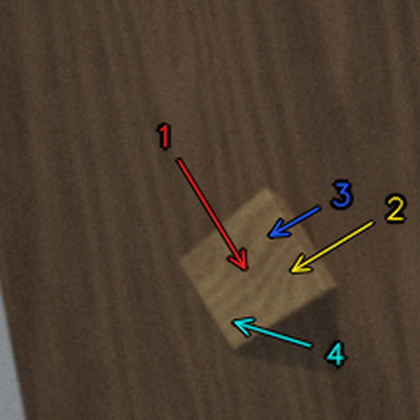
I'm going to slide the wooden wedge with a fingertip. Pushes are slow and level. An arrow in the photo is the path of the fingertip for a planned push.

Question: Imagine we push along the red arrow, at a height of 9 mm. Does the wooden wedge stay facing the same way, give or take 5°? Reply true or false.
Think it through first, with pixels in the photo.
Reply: The push goes from (178, 160) to (244, 267).
In the photo, it goes mostly down.
The center of mass is at (267, 264).
The push's line passes left of the center of mass.
Pushing down, left of the center of mass, turns it counterclockwise.
Answer: false
